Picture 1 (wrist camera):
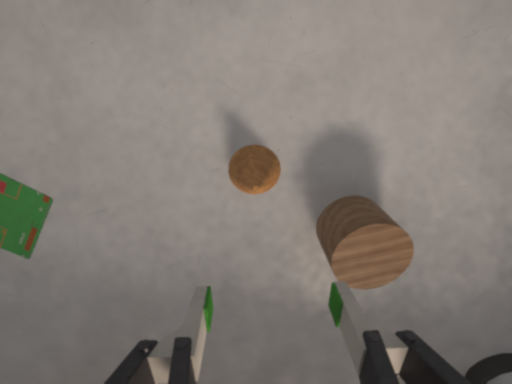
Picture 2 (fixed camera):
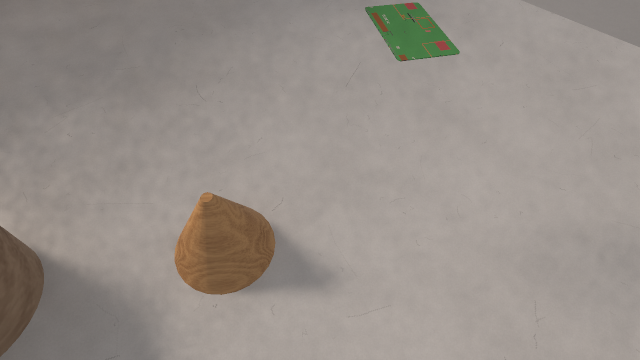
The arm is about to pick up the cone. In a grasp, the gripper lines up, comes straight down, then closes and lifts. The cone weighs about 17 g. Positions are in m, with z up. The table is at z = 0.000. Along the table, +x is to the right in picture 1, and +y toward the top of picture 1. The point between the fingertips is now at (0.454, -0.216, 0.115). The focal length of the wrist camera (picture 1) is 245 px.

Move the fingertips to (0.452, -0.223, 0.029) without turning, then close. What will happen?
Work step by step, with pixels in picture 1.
Open fingertips: (224, 224) and (297, 222)
Their height above the table: 0.029 m
Way in: clear.
Between the pads: nothing. They close 0.022 m to the side of it.
Answer: The fingers miss it, and close on air.

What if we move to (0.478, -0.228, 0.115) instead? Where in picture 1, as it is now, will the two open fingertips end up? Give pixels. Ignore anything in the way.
(255, 311) and (368, 307)

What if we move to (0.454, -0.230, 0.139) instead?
(207, 357) and (340, 352)

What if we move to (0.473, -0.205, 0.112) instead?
(247, 275) and (365, 272)

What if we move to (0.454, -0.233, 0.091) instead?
(218, 286) and (315, 283)

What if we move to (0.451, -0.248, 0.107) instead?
(212, 324) and (314, 320)

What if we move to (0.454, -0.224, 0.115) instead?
(213, 307) and (327, 304)

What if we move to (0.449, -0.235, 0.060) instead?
(217, 258) and (299, 256)

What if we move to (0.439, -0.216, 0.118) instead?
(184, 302) and (304, 298)
